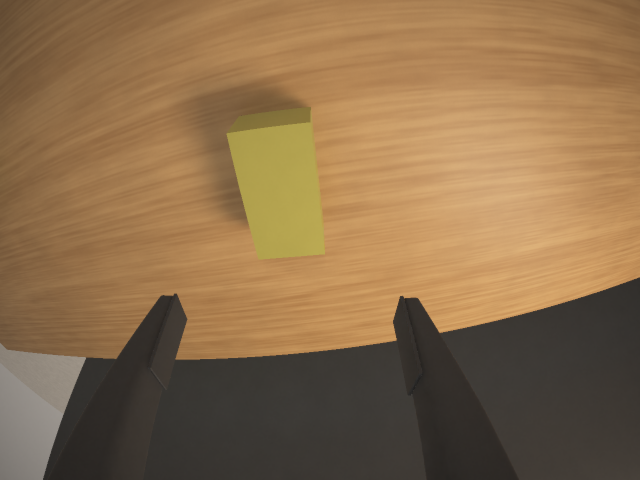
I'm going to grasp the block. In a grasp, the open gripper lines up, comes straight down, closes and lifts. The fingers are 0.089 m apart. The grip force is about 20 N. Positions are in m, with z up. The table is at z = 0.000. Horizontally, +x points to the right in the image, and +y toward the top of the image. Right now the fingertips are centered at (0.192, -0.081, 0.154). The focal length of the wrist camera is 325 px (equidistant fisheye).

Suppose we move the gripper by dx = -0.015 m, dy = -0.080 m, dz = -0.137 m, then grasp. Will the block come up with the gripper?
No.

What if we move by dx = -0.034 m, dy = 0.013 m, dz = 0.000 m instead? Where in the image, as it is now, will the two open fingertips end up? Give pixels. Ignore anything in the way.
(105, 282) and (311, 289)

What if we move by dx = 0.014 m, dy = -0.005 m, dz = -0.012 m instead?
(221, 295) and (419, 294)
